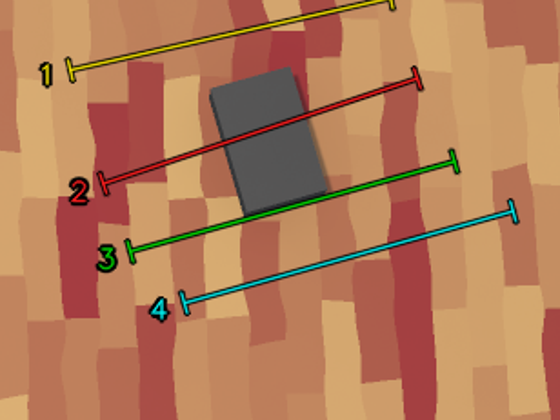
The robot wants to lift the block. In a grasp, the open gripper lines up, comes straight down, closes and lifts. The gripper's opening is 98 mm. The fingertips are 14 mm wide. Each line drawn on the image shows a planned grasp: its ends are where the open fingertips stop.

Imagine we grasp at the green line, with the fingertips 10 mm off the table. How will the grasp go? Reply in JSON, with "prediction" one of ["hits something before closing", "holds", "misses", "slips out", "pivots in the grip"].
{"prediction": "holds"}
